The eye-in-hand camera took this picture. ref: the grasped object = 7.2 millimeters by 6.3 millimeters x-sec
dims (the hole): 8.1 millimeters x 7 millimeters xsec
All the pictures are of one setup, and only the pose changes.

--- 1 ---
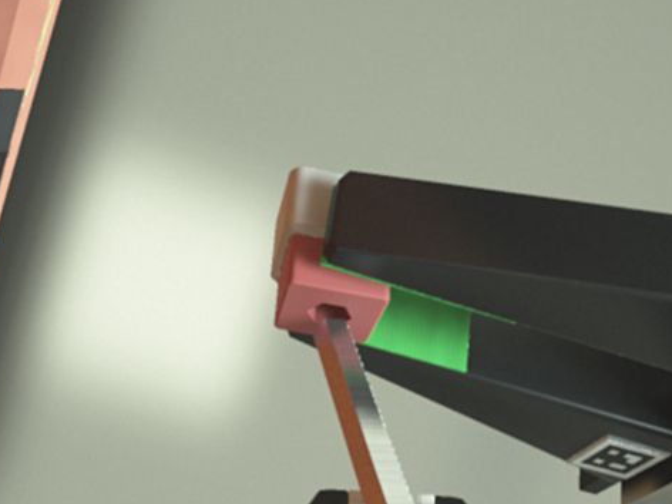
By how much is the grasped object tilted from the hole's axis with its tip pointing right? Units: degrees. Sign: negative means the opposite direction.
-12
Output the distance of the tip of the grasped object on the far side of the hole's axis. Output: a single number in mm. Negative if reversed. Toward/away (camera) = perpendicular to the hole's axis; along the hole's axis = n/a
3
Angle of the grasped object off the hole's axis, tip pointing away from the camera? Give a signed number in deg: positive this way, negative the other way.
29

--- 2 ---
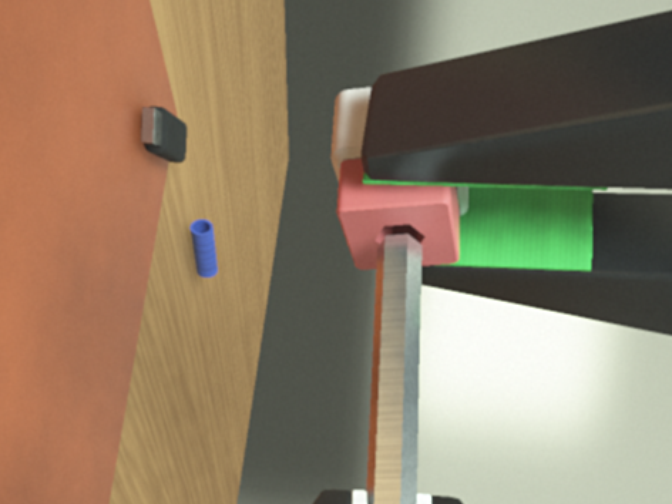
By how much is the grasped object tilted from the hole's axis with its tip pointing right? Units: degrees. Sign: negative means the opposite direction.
0
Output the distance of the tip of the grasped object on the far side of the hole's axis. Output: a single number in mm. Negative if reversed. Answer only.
0
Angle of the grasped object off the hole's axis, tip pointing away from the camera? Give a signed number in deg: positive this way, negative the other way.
0

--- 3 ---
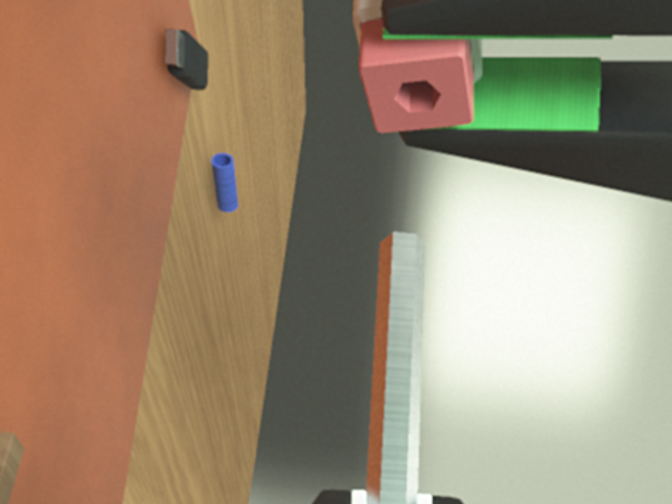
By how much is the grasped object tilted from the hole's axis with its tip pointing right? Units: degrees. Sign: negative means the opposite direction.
0
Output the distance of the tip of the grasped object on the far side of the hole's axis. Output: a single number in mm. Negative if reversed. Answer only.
1
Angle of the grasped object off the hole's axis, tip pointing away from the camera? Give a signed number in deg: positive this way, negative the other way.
1

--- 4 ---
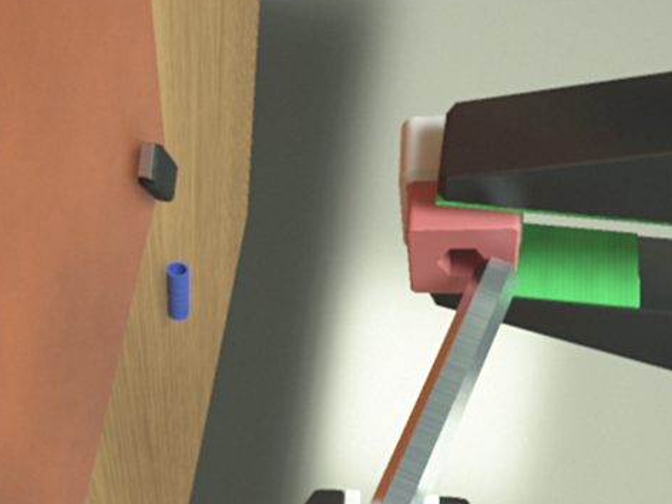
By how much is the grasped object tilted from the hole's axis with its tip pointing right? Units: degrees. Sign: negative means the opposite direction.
20

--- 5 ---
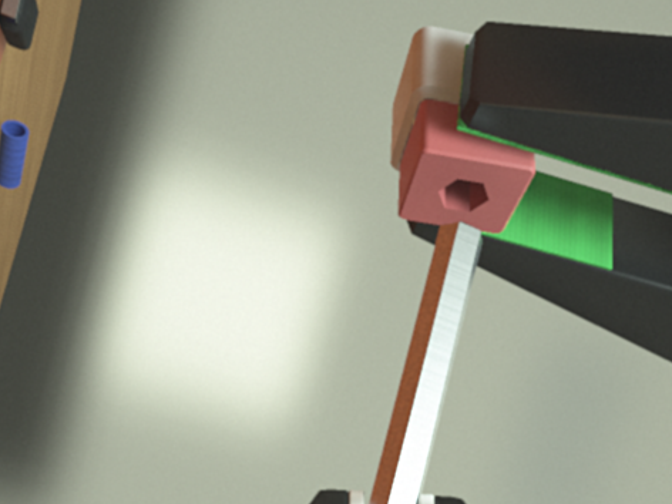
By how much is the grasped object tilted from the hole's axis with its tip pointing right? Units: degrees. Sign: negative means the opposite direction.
13
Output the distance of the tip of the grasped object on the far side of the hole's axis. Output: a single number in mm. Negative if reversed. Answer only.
1
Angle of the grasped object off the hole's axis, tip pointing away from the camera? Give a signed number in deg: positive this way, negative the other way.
-8

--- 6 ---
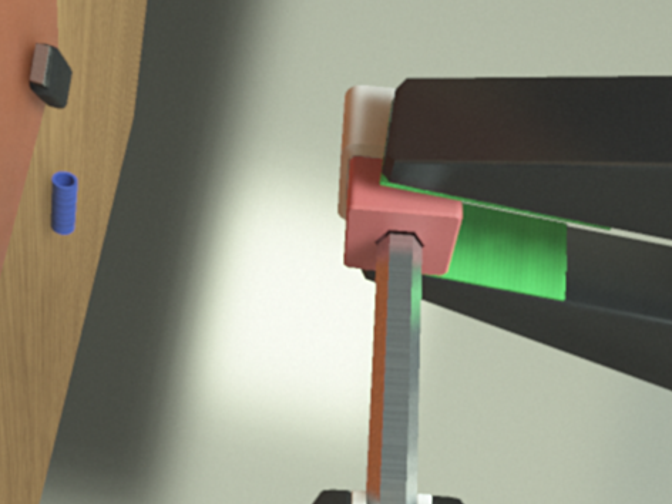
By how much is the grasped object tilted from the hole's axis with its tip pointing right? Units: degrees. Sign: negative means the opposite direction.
0
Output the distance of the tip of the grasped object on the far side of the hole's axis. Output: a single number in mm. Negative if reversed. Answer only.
0
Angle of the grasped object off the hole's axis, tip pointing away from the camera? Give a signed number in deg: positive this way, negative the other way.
0

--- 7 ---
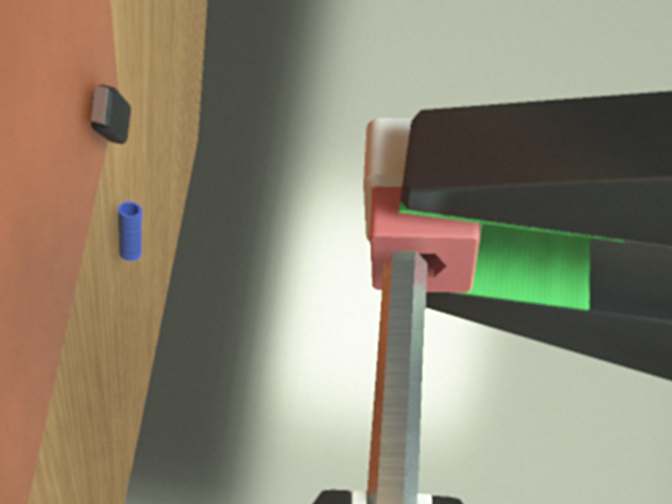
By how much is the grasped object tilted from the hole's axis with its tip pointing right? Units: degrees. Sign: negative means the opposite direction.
1
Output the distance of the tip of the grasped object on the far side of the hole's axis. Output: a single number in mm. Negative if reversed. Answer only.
-3
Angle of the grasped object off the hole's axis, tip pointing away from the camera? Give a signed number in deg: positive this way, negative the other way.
6

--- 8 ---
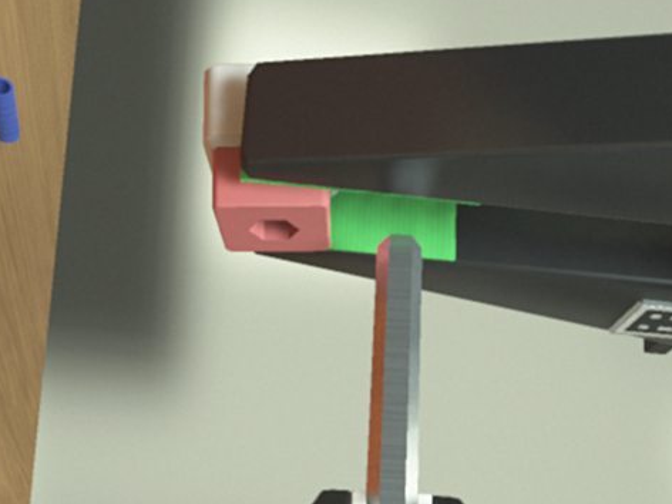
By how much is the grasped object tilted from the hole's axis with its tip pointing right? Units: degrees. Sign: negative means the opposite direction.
4
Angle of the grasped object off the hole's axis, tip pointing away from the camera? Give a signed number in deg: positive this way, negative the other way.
10
